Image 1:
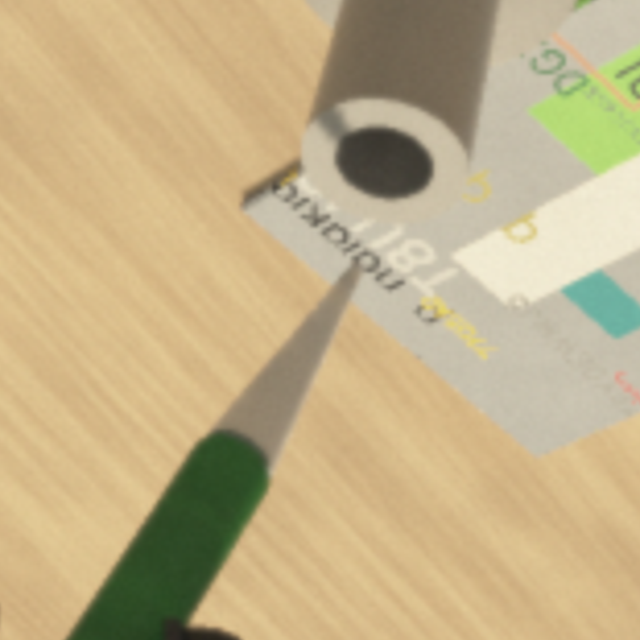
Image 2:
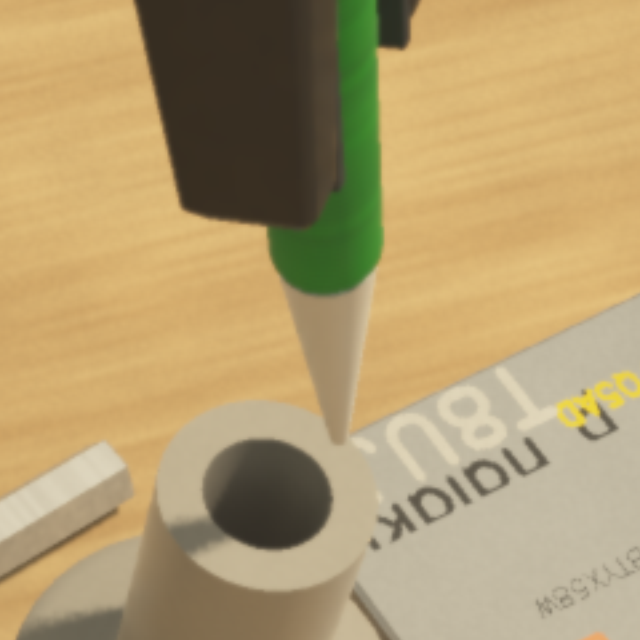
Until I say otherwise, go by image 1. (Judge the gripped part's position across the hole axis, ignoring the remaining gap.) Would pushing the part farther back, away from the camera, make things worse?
Yes
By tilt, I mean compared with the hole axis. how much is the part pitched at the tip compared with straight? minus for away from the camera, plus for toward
-8°
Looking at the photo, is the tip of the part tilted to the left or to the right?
To the right.
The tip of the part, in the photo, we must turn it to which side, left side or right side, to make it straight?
left
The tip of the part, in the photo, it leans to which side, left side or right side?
right
